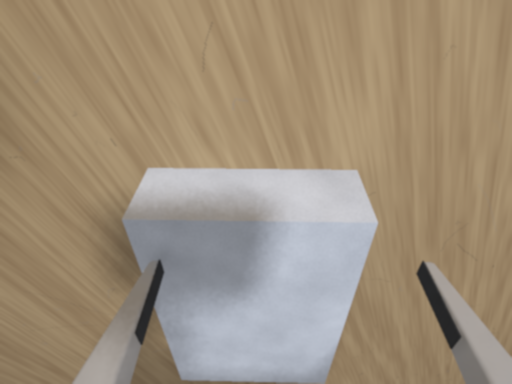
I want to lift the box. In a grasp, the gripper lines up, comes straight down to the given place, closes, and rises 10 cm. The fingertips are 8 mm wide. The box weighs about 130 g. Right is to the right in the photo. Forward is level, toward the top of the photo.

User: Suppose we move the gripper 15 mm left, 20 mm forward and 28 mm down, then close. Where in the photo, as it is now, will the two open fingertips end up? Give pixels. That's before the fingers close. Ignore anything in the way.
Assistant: (137, 188) and (375, 188)

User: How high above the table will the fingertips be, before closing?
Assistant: 11 mm

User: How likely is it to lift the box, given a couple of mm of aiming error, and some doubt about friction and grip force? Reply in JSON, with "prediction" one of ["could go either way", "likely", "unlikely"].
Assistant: {"prediction": "likely"}

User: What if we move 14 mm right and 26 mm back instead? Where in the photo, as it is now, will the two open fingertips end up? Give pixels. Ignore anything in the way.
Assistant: (203, 301) and (431, 303)

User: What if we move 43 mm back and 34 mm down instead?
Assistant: (190, 264) and (372, 265)

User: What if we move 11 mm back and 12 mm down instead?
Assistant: (173, 259) and (401, 260)

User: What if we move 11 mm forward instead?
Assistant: (157, 247) and (428, 249)

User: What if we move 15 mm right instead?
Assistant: (196, 266) and (454, 267)
